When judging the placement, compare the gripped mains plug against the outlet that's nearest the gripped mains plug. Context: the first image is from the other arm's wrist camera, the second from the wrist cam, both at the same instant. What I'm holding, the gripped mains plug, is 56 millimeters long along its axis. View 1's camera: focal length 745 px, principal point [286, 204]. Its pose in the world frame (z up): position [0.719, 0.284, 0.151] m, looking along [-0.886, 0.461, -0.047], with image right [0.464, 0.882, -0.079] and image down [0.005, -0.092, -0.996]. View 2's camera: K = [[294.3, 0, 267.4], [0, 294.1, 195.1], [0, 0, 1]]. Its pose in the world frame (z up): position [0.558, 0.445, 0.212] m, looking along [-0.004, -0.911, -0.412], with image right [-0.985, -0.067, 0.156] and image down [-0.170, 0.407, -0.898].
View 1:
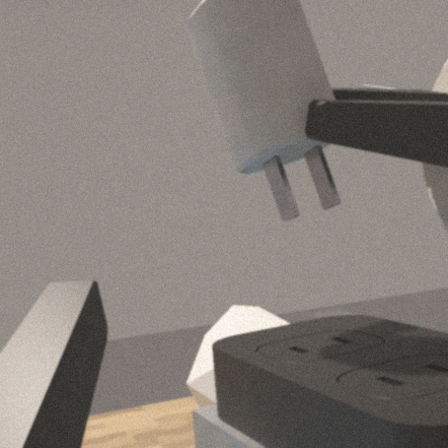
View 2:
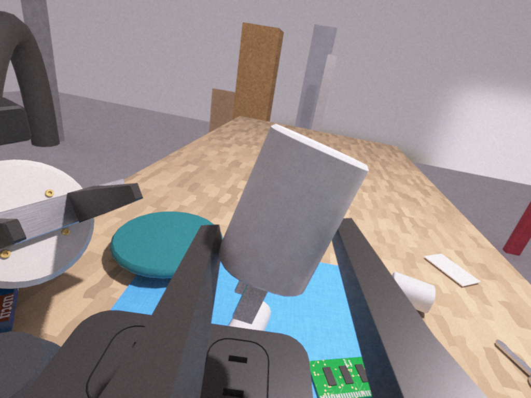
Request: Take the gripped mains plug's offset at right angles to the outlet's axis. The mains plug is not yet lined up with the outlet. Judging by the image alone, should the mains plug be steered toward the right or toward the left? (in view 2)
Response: Toward the right

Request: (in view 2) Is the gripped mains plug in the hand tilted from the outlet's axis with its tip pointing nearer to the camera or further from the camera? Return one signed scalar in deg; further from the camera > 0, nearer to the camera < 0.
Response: -9.4

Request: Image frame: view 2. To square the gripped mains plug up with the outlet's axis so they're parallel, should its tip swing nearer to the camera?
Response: no

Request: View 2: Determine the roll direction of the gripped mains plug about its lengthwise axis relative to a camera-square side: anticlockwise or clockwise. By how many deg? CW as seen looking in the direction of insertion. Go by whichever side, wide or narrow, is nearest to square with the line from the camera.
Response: 14.7 deg anticlockwise

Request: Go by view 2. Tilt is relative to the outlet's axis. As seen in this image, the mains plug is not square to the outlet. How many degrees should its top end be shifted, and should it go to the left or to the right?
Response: 14.1 degrees, to the left
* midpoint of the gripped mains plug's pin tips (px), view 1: [312, 213]
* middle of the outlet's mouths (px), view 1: [320, 345]
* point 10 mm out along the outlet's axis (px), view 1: [317, 305]
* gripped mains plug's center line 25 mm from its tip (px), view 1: [279, 118]
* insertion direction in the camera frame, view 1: [0.08, 1.00, 0.05]
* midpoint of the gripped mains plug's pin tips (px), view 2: [242, 306]
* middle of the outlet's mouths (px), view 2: [235, 375]
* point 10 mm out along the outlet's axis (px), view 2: [238, 356]
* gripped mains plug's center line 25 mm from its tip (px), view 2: [273, 240]
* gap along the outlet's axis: 33.1 mm
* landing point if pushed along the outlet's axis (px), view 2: [231, 373]
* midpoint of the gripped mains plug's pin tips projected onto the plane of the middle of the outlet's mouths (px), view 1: [322, 346]
